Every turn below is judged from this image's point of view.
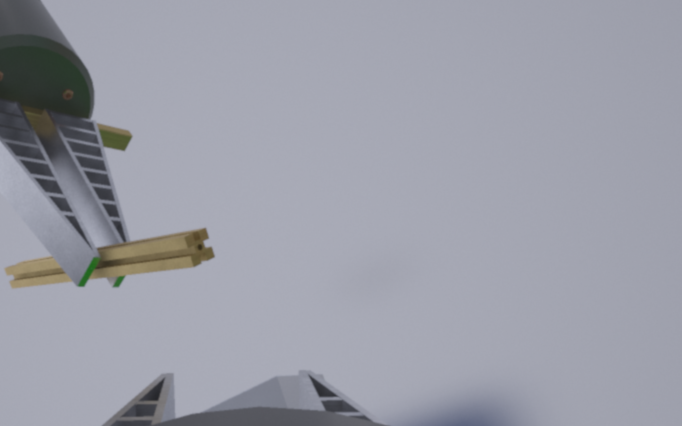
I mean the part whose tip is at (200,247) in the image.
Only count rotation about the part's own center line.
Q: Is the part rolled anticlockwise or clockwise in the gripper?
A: Anticlockwise
